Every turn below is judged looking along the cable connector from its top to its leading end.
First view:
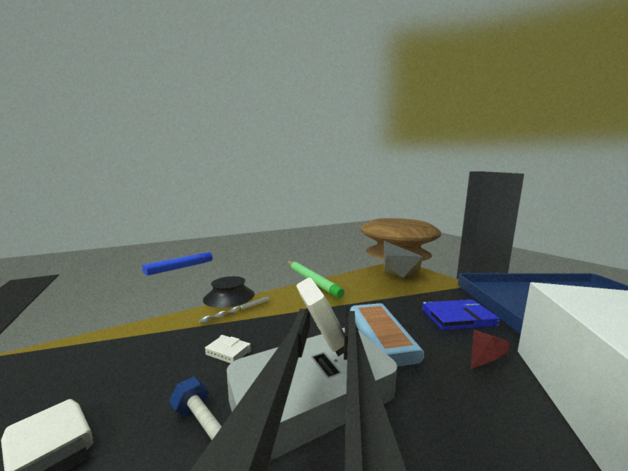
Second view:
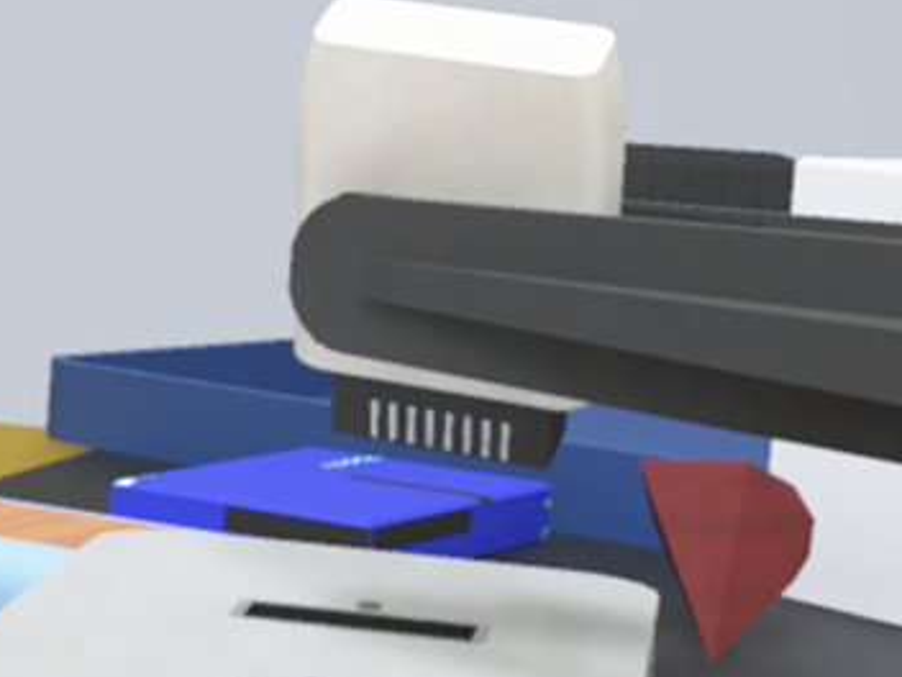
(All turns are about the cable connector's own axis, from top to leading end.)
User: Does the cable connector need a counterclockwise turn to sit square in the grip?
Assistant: No
